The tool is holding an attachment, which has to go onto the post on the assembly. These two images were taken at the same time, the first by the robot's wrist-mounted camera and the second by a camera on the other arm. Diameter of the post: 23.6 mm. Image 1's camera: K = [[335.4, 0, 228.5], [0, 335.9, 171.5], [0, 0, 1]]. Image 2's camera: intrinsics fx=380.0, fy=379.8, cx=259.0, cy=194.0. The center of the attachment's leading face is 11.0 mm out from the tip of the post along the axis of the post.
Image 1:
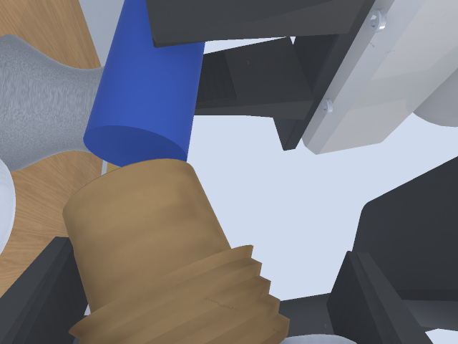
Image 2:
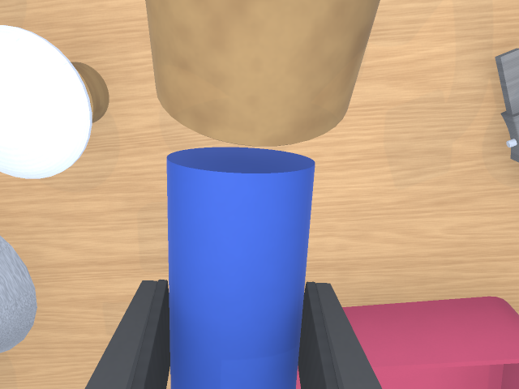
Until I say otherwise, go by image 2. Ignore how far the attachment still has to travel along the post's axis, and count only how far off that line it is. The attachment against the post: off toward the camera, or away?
toward the camera
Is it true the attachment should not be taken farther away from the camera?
No
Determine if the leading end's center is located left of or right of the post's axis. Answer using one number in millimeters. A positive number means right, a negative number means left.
+1
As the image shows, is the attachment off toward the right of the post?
Yes
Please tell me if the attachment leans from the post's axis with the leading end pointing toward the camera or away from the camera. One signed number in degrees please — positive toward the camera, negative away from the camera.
-31
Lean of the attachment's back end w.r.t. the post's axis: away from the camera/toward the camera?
toward
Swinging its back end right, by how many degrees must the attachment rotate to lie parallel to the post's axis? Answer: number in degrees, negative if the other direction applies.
-2
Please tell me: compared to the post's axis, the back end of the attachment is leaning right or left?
right
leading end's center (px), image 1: (133, 195)
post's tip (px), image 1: (136, 152)
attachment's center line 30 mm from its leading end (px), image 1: (186, 334)
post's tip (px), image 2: (241, 157)
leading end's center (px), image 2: (253, 87)
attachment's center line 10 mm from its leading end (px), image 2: (259, 19)
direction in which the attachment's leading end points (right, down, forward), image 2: [-0.09, 0.69, 0.71]
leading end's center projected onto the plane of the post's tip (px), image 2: (250, 160)
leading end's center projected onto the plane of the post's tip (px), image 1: (143, 150)
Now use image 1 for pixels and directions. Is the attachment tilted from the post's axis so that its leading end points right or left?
left
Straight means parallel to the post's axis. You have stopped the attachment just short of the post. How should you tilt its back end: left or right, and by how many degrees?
Left, 29°
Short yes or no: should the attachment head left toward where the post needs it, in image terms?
Yes
